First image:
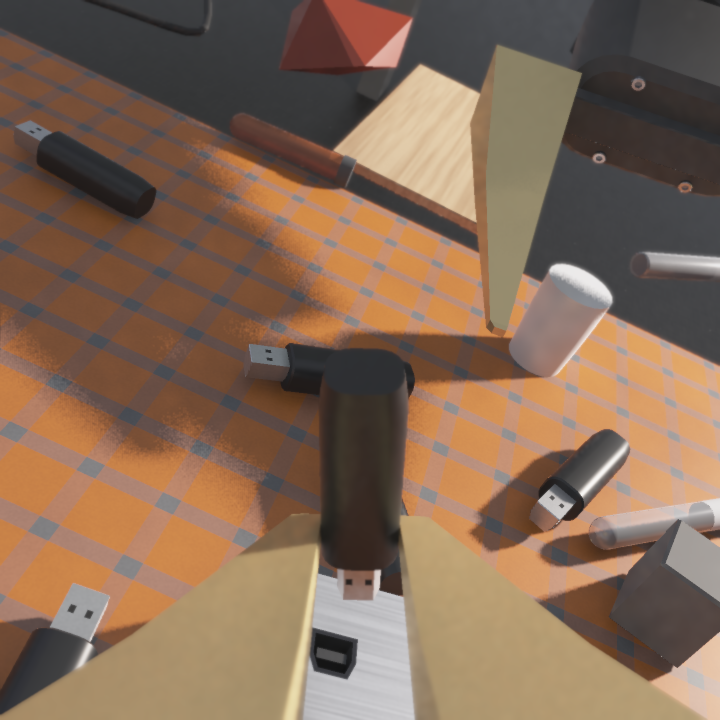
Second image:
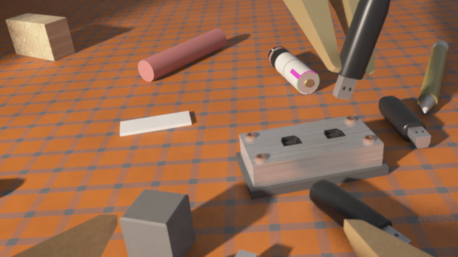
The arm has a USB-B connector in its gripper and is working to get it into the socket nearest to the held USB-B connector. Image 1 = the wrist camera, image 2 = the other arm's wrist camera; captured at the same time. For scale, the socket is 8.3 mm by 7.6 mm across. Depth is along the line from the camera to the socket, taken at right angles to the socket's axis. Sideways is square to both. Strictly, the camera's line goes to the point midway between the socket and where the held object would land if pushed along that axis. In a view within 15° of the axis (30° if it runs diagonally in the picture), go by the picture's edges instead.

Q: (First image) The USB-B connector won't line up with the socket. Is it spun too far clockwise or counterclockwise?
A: It's spun 2.9° too far counterclockwise.
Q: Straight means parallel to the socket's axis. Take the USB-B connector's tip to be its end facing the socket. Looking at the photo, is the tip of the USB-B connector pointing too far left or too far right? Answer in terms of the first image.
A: It's pointing too far right.
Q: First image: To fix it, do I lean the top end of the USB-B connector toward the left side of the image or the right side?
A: Right side
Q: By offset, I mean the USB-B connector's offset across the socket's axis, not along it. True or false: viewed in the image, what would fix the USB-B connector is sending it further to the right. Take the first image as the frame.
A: True
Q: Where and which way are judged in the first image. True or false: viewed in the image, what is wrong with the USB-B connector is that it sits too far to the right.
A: False
